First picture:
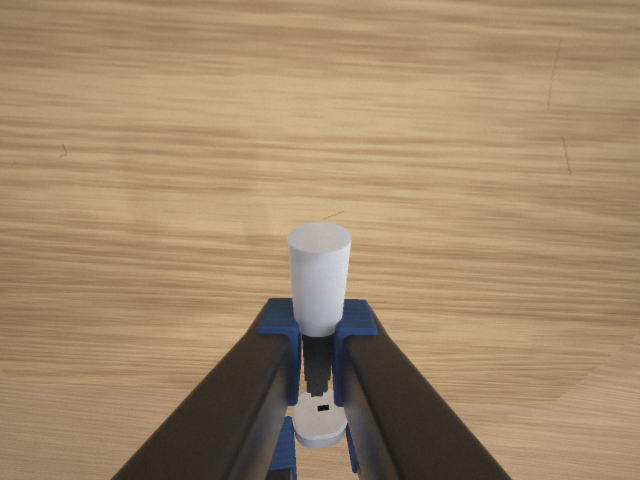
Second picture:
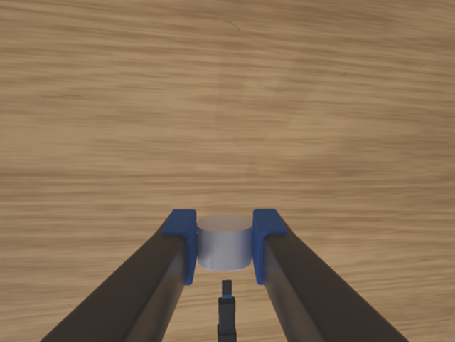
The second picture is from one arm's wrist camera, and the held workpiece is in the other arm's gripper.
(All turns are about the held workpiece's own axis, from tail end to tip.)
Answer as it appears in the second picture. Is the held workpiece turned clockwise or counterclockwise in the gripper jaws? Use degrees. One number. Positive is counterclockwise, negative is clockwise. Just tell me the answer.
-2

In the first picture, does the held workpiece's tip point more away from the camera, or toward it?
away
